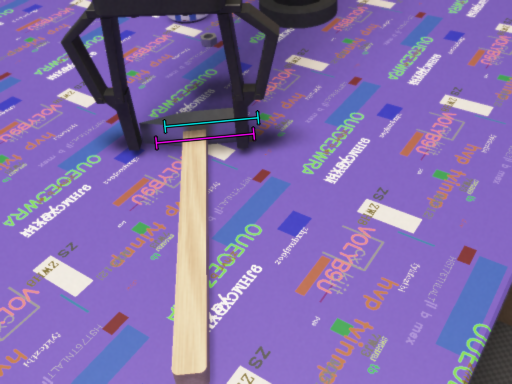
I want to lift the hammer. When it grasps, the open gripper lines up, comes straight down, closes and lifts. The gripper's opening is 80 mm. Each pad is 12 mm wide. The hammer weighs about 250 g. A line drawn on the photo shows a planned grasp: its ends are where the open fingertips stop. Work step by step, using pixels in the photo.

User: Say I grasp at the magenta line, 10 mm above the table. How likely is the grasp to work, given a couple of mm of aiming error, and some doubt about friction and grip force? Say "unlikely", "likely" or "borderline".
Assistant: Open fingertips: [156, 142] and [253, 133]
Way in: clear.
The fingers overlap it by 11 mm from their tips.
Width at the pads: 48 mm
Once gripped, the pads press on it head-on.
Weight: about 250 g
Center of mass: [198, 141], 8 mm horizontally from the middle of where it's gripped
The pads can hold that.
Answer: likely
